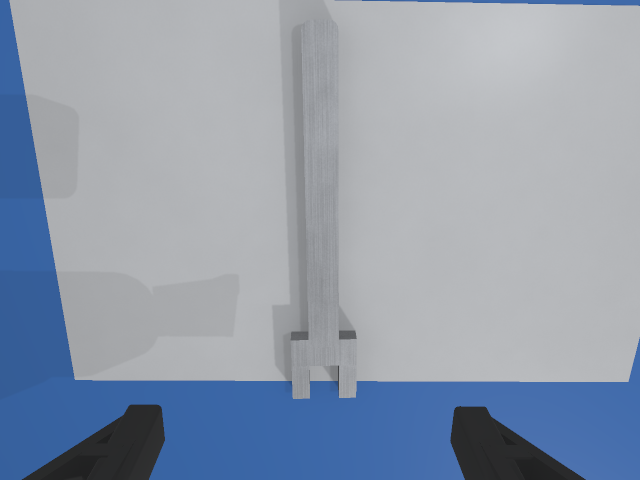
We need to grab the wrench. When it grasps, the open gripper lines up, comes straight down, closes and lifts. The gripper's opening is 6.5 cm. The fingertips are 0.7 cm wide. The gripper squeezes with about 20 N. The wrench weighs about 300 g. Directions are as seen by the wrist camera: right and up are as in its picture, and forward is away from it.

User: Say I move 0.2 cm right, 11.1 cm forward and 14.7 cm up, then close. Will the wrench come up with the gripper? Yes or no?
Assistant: No

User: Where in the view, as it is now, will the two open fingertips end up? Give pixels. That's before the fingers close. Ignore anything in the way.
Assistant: (247, 8) and (389, 11)

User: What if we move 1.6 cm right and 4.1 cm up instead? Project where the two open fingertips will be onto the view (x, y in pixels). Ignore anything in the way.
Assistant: (233, 240) and (519, 244)

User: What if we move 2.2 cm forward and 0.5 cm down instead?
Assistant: (190, 409) and (429, 410)

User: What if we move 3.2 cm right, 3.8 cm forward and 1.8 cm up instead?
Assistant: (309, 317) and (521, 319)

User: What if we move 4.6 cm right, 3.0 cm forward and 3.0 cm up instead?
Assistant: (358, 278) and (582, 281)
